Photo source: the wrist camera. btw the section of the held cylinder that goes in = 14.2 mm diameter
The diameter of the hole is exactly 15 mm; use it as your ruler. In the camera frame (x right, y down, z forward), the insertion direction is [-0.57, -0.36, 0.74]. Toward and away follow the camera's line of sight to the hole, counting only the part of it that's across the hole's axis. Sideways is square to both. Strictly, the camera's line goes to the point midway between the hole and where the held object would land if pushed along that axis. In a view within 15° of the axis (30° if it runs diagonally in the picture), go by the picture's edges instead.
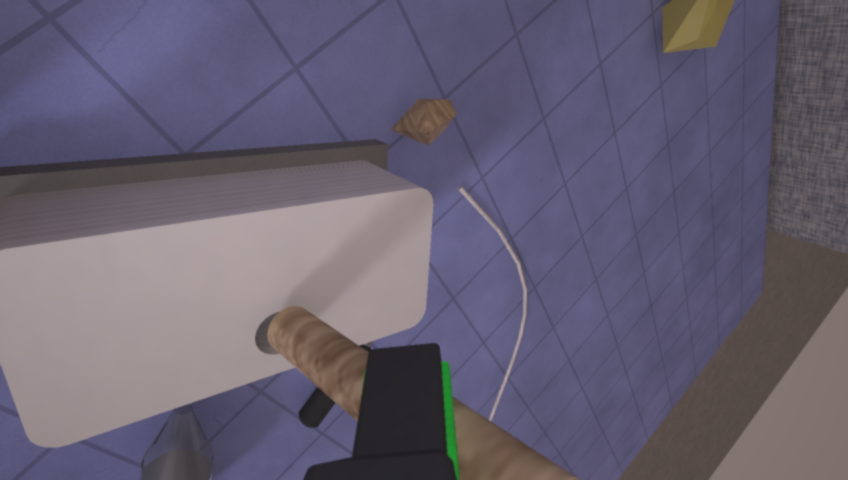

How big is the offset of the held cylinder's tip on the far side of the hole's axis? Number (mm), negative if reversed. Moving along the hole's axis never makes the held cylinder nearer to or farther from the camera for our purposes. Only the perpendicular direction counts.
-1.9
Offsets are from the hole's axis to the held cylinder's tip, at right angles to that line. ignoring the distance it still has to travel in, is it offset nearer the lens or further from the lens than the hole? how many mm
nearer the lens, 1.9 mm
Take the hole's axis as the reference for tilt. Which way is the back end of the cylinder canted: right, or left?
It's canted right.
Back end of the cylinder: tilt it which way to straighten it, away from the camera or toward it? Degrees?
Away from the camera, 2°
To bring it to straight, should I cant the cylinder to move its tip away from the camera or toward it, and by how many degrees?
Tip toward the camera, 2°
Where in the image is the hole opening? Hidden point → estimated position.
[280, 333]
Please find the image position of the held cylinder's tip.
[288, 326]
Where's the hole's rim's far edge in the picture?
[291, 348]
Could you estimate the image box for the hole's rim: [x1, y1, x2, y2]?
[255, 311, 303, 354]
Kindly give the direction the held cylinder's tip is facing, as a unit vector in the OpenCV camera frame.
[-0.67, -0.24, 0.70]
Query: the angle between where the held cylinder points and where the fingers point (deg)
43 deg
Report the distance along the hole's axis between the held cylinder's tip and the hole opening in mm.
2.4 mm
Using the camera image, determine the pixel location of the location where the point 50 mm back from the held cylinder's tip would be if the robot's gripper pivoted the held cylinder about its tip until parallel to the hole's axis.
[369, 437]
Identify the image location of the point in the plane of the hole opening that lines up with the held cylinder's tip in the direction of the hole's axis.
[285, 323]
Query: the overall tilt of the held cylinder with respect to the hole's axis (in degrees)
9 deg
